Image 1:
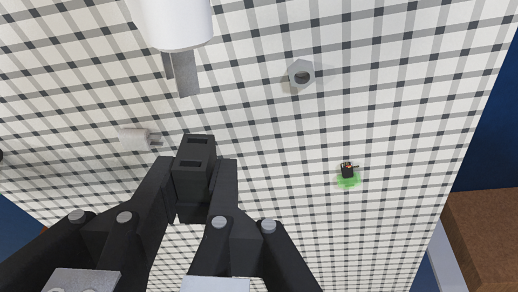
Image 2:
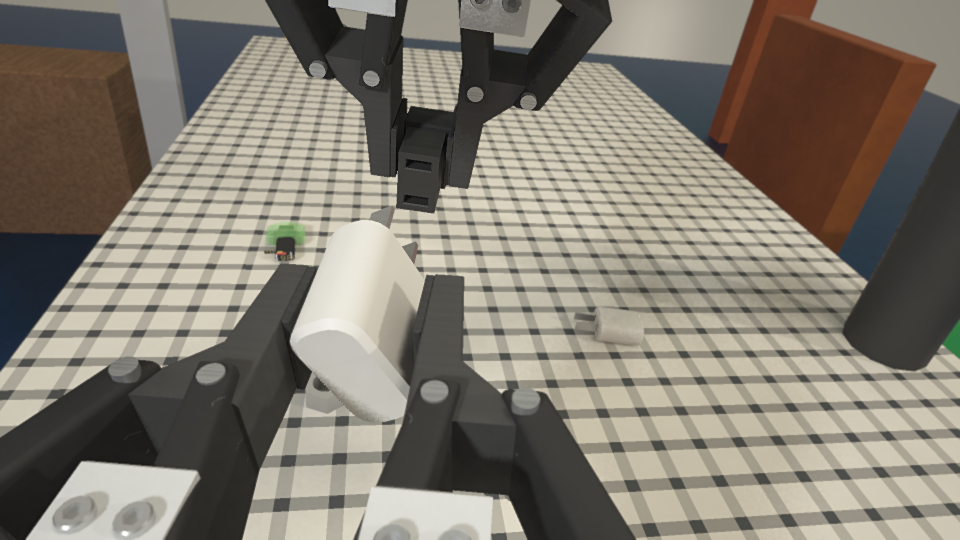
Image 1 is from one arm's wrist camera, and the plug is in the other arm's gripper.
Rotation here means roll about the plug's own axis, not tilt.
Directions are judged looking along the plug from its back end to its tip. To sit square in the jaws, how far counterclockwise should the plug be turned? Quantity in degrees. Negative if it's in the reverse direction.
-26
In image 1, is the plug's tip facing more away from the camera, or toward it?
away
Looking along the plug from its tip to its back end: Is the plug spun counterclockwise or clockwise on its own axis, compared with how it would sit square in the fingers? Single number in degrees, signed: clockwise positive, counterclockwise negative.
26
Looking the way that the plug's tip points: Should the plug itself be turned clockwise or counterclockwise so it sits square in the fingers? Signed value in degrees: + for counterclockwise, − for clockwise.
-26
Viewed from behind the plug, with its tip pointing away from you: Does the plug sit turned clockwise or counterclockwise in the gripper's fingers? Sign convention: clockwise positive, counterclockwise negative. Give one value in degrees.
-26
